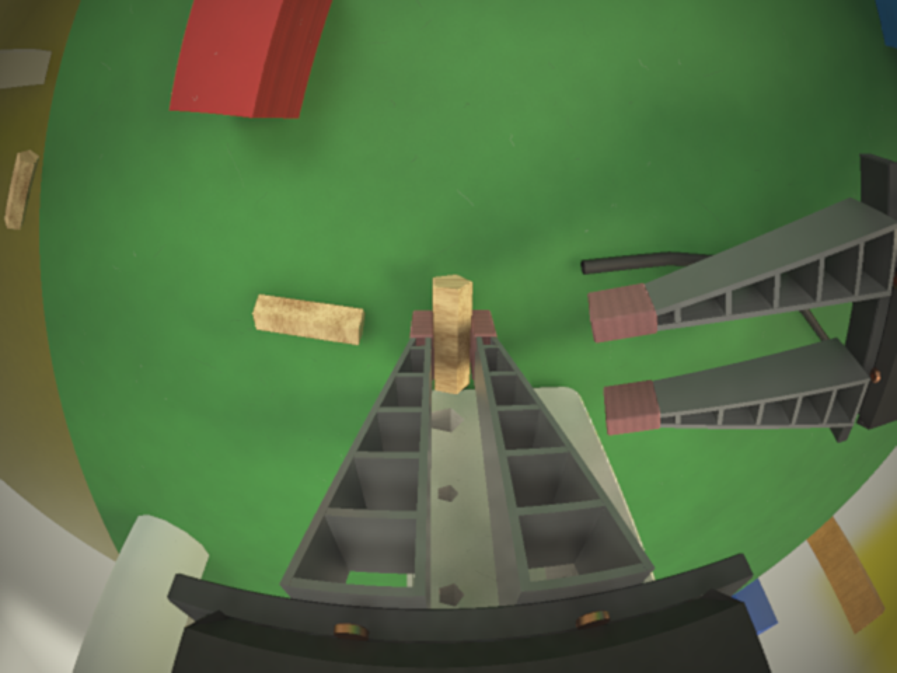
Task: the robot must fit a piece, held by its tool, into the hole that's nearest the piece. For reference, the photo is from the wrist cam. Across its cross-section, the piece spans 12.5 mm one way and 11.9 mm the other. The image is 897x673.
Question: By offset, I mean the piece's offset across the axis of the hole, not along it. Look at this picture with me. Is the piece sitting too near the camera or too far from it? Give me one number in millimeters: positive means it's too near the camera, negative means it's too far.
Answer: -6.0 mm
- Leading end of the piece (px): x=450, y=383
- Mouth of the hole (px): x=445, y=419
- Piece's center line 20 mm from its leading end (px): x=450, y=334
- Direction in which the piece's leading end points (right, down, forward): [0.00, 0.86, 0.50]
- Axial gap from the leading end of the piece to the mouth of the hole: 11.8 mm
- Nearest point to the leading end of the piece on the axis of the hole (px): x=445, y=394
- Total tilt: 0 degrees
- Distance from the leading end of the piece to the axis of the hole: 6.2 mm
